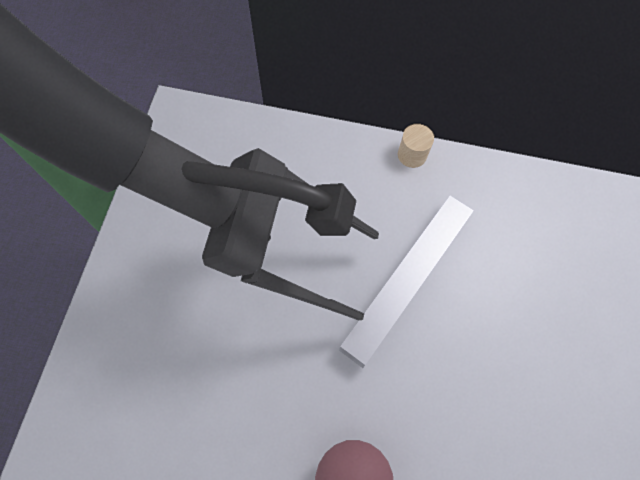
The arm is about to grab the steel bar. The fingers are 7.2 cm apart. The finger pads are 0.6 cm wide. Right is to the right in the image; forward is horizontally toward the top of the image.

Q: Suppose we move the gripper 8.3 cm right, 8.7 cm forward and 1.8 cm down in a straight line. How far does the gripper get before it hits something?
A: About 8.5 cm
